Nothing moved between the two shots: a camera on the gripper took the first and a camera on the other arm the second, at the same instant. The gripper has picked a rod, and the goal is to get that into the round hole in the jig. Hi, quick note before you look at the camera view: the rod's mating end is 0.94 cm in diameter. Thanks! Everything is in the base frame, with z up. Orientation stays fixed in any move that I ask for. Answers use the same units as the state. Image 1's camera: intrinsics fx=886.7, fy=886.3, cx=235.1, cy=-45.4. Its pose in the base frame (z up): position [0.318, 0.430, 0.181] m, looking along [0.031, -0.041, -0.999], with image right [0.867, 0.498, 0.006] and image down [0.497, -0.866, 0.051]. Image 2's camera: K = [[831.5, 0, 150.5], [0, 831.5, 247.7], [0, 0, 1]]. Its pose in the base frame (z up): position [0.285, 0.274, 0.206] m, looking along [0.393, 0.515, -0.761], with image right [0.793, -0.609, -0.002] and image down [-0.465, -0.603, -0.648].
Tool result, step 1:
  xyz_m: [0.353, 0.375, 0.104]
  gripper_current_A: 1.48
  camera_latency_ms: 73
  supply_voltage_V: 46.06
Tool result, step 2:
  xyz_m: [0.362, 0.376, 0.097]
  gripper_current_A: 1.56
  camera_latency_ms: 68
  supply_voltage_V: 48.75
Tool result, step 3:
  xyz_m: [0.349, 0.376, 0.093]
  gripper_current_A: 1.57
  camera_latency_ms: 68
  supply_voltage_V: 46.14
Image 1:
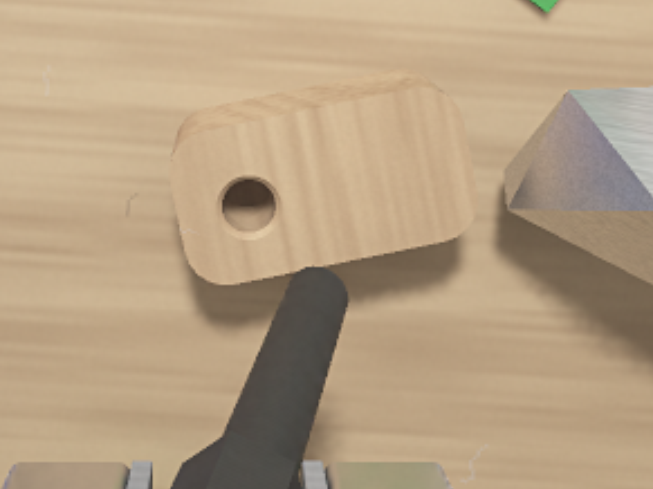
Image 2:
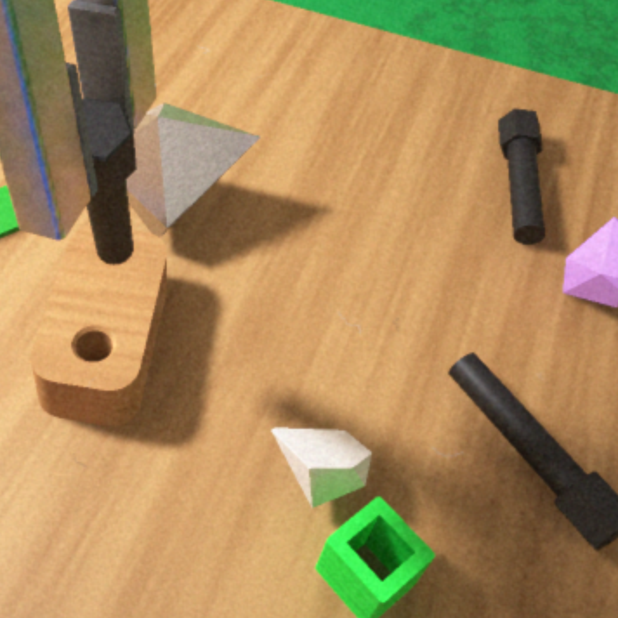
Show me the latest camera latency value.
68 ms
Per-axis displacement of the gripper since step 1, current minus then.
[-0.004, 0.001, -0.011]
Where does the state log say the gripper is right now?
[0.349, 0.376, 0.093]
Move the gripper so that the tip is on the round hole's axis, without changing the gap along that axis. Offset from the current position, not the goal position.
[-0.010, -0.002, 0.000]
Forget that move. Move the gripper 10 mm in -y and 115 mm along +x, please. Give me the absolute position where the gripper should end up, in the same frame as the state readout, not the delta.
[0.464, 0.366, 0.093]
